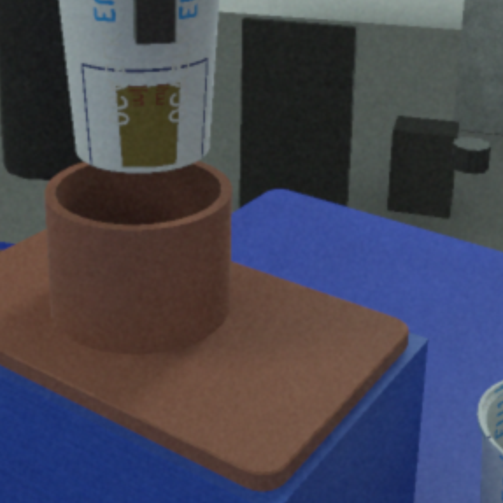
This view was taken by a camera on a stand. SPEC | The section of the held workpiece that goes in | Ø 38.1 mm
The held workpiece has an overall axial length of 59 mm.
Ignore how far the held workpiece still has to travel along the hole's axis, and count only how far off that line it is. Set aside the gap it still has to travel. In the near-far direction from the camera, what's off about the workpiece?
It's too far from the camera.
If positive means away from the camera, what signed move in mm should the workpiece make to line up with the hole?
-4 mm
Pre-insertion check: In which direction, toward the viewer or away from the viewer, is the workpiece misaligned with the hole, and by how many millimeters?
Away from the viewer, 4 mm
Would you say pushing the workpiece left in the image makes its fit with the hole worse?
No
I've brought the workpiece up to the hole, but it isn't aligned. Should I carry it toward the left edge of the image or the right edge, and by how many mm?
The left edge, 1 mm
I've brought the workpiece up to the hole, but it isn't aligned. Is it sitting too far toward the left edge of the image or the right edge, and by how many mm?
The right edge, 1 mm
